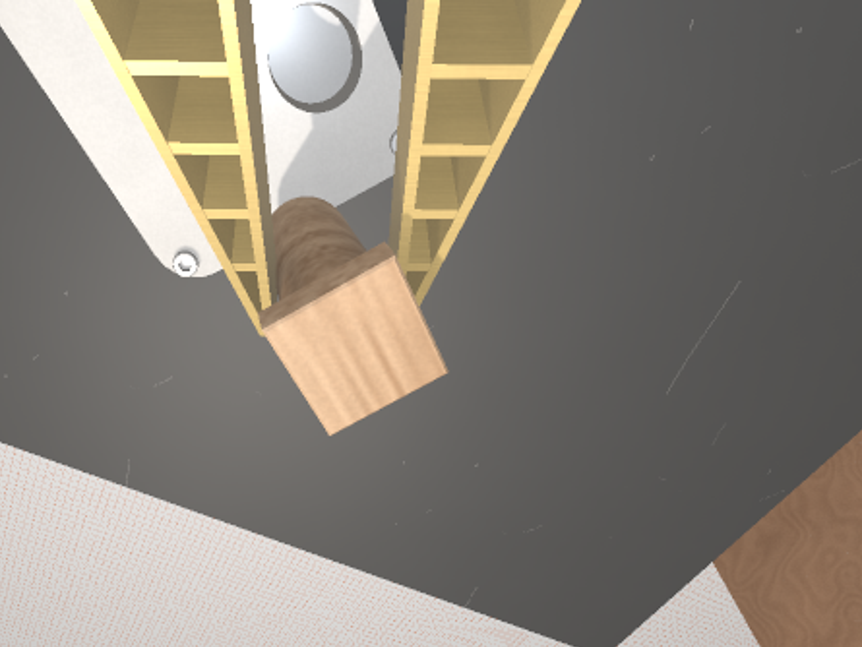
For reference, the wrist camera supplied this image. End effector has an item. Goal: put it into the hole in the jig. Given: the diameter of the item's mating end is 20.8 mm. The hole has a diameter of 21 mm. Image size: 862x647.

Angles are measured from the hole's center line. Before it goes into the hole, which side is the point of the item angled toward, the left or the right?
It's angled toward the left.

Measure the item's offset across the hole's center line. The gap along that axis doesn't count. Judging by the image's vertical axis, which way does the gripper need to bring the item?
Up

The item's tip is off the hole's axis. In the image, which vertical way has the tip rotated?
Up

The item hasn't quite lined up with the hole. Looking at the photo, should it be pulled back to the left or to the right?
It should be pulled back to the right.

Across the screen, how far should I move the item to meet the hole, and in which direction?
4.0 mm to the right

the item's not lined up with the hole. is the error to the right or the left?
to the left
